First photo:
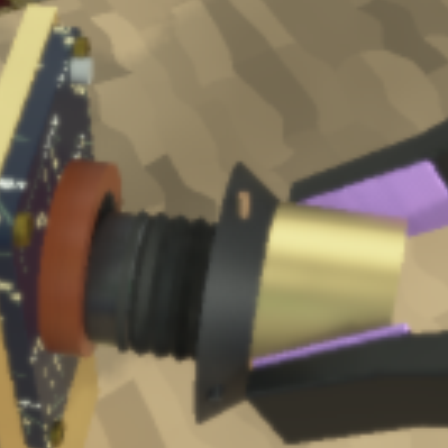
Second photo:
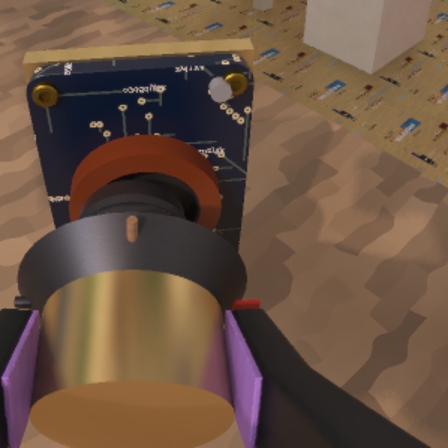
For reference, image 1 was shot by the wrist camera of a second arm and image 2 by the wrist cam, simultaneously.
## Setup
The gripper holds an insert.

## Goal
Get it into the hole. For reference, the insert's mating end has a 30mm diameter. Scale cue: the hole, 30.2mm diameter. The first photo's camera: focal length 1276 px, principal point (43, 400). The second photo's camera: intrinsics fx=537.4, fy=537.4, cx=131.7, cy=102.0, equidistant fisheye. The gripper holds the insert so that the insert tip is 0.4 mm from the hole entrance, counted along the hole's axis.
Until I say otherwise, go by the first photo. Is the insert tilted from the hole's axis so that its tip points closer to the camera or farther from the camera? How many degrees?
1° farther

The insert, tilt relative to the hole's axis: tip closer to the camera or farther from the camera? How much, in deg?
1° farther

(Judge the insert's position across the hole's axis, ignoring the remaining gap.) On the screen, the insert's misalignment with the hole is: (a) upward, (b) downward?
(b) downward

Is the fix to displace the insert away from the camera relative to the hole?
Yes

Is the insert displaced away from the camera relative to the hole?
No
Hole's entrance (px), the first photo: (100, 261)
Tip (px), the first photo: (99, 277)
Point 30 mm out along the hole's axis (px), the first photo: (234, 279)
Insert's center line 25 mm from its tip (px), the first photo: (209, 292)
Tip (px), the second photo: (132, 216)
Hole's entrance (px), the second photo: (145, 213)
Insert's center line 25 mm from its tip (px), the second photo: (132, 285)
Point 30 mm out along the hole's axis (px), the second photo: (149, 298)
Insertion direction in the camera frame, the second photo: [-0.02, -0.56, 0.83]
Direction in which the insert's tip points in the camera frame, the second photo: [0.00, -0.55, 0.84]
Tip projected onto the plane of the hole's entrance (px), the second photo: (132, 215)
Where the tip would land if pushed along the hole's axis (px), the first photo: (97, 276)
